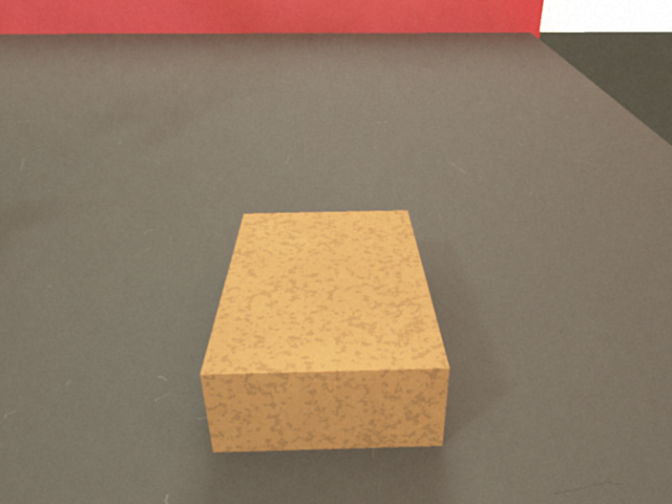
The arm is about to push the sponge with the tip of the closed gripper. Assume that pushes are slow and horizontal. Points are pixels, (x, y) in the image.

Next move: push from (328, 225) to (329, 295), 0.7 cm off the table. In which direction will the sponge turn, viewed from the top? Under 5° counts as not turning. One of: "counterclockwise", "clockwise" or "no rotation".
no rotation
